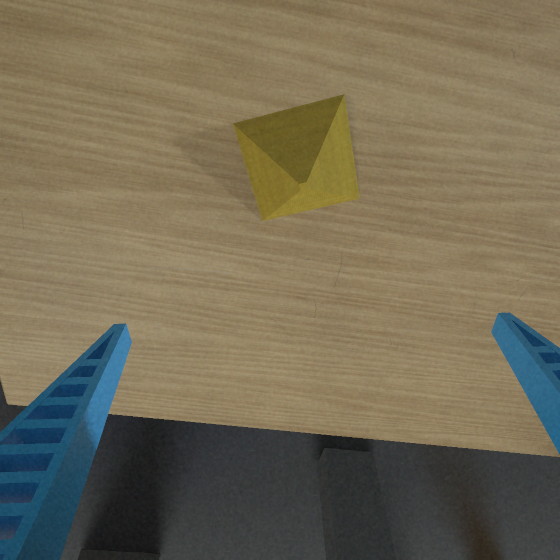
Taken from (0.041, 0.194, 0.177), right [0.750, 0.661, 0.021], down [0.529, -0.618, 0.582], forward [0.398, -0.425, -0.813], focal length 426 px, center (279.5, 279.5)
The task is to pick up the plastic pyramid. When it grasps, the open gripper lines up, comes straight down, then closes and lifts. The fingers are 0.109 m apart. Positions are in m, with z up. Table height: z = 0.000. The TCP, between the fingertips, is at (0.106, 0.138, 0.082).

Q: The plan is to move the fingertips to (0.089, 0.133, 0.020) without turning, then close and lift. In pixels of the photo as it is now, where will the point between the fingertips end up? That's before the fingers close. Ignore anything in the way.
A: (260, 211)

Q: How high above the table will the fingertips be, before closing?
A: 0.020 m

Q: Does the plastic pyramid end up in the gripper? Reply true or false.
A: false

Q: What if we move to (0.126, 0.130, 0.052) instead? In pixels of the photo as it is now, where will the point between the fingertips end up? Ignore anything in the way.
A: (329, 311)

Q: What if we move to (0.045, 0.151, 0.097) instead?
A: (144, 190)
